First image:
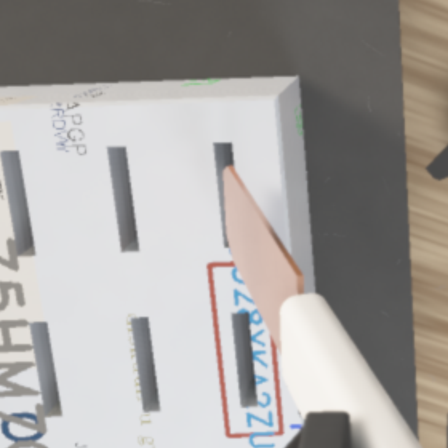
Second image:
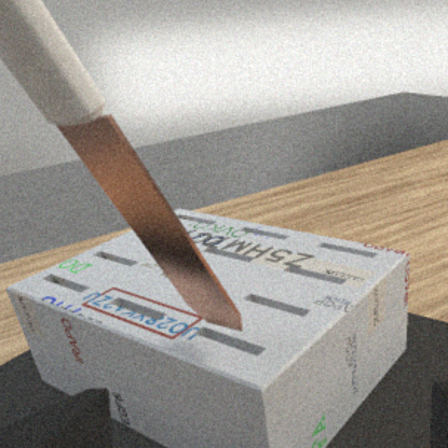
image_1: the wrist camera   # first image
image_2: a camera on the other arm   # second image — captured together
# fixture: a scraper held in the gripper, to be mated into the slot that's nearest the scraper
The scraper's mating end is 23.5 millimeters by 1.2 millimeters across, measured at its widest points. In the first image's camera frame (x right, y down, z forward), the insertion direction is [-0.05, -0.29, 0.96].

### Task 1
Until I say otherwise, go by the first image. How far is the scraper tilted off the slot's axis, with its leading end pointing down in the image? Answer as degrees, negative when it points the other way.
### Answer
-7.4
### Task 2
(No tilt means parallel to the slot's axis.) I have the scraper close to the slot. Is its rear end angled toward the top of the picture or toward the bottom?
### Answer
Bottom
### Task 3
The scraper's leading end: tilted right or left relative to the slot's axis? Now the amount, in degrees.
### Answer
Left, 19.9 deg
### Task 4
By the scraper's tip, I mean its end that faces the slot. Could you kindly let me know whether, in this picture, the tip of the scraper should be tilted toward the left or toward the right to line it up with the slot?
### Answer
The tip should be tilted toward the right.
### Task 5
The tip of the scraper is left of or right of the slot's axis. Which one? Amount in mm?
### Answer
Right, 0.5 mm
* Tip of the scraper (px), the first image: [226, 202]
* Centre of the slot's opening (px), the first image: [228, 195]
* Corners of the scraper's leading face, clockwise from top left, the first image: [223, 171], [225, 171], [228, 231], [226, 232]
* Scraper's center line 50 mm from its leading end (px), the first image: [272, 284]
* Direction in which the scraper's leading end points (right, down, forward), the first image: [-0.39, -0.39, 0.84]
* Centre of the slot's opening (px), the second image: [228, 340]
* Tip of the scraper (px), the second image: [224, 326]
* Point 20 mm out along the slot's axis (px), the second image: [220, 286]
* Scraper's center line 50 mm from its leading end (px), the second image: [136, 199]
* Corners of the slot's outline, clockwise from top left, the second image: [193, 333], [203, 326], [266, 348], [257, 356]
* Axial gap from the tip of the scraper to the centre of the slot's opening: 5.7 mm
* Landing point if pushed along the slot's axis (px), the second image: [227, 341]
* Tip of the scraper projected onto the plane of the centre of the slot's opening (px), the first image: [230, 197]
